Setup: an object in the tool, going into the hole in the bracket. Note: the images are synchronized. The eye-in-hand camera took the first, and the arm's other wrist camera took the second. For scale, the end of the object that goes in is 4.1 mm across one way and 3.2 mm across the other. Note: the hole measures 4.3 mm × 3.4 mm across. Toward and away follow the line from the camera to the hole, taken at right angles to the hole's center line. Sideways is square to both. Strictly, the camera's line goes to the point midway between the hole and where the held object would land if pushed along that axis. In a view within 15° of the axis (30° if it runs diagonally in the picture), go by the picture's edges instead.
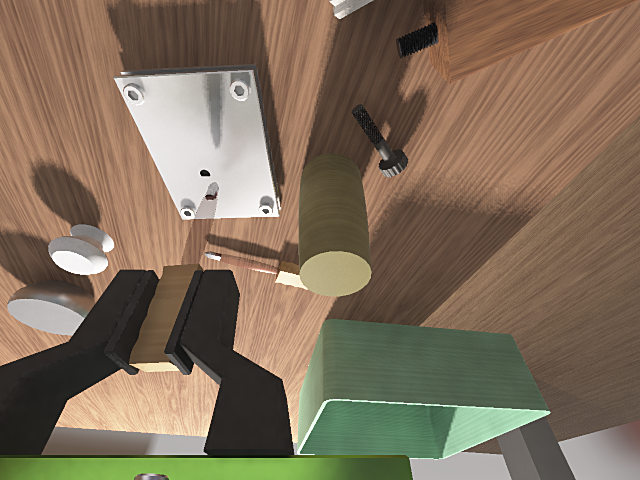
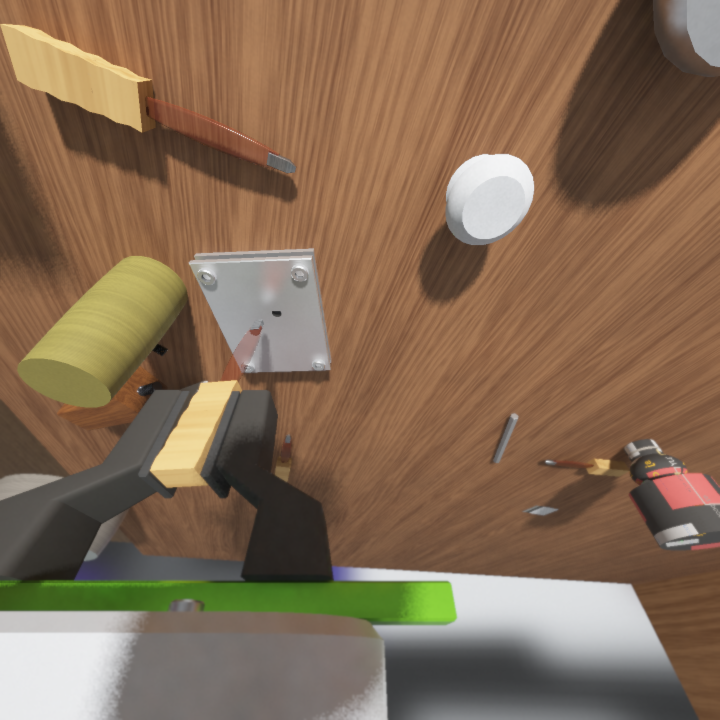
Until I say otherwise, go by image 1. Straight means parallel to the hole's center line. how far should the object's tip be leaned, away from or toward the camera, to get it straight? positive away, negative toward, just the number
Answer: +6°
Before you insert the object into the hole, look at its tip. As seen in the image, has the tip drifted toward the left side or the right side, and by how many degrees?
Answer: The left side, 4 degrees
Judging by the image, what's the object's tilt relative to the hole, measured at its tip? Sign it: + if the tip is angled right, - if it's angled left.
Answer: -4°
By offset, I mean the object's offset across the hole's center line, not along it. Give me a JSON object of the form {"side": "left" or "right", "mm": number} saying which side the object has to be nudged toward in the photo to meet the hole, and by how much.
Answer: {"side": "left", "mm": 5.1}
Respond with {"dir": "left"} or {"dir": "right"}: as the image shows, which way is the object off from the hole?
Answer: {"dir": "right"}
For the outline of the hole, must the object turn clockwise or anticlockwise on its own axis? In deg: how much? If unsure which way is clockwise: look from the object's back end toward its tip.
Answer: Can't tell exactly from this view: somewhere between 26° clockwise and 5° anticlockwise. I'd look again from closer, or from another side.
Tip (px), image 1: (215, 183)
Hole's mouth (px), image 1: (205, 174)
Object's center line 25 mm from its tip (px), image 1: (200, 229)
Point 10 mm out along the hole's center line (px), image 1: (198, 187)
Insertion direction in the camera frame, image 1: [0.00, -0.70, 0.71]
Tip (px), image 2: (260, 320)
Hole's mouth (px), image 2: (276, 313)
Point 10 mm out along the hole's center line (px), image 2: (272, 327)
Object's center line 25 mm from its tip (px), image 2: (242, 356)
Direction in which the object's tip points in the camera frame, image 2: [0.01, -0.62, 0.78]
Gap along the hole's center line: 0.61 cm
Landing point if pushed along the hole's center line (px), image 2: (263, 311)
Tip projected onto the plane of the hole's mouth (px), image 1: (218, 175)
